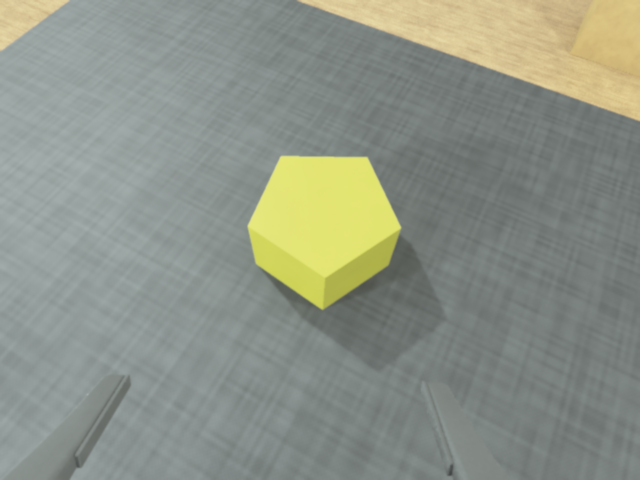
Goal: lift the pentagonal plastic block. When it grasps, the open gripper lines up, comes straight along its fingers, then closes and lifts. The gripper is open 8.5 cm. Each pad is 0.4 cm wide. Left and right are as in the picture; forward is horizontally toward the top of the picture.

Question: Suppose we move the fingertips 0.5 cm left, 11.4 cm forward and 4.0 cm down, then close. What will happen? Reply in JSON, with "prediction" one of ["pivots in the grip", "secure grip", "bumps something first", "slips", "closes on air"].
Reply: {"prediction": "bumps something first"}
